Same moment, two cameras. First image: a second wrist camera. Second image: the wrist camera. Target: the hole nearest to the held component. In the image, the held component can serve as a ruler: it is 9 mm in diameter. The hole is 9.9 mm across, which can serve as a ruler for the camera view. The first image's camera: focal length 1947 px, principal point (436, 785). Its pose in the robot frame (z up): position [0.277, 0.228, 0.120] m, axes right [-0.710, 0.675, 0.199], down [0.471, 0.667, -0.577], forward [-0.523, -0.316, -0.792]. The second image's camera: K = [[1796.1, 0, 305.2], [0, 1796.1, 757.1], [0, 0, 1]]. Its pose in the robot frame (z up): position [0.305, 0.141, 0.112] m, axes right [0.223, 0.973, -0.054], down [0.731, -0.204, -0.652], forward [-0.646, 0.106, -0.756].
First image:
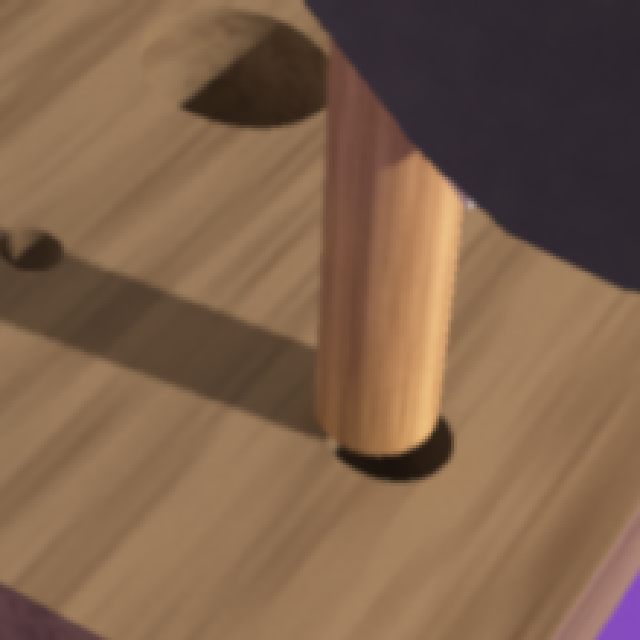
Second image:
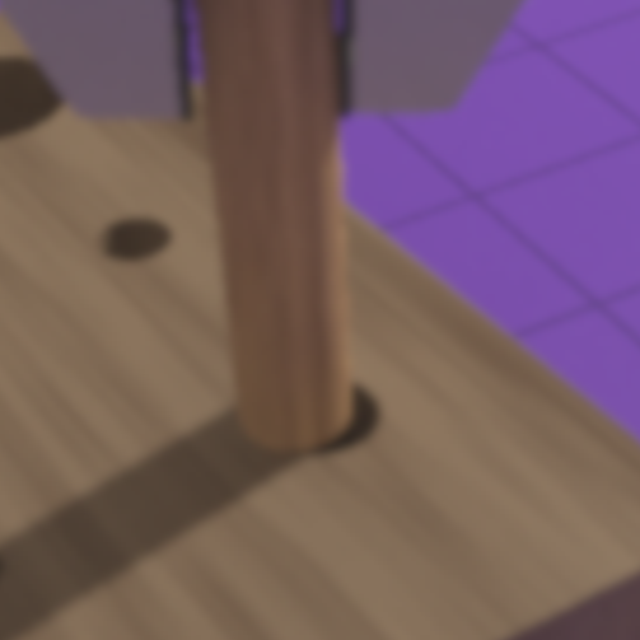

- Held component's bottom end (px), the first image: (376, 407)
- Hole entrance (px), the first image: (388, 433)
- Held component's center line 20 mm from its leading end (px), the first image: (393, 194)
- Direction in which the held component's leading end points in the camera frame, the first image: [-0.08, 0.52, 0.85]
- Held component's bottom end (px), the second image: (294, 408)
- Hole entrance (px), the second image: (319, 415)
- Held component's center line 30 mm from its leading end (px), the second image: (270, 87)
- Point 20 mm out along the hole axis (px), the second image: (306, 191)
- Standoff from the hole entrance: 0.8 mm
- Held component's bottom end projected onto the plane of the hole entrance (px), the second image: (294, 416)
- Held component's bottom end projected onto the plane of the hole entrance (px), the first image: (374, 415)

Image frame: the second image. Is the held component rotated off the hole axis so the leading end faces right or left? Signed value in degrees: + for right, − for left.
0

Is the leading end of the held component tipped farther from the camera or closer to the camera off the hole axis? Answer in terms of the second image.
Farther

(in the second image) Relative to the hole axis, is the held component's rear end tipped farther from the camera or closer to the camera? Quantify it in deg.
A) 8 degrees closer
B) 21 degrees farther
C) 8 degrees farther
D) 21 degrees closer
A

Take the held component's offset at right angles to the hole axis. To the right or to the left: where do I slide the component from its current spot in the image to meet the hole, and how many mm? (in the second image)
To the right, 2.0 mm

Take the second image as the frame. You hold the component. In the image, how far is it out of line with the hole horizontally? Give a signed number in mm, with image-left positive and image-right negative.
+2.0 mm

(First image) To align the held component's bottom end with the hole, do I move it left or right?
Right

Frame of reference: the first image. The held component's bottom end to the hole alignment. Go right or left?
Right
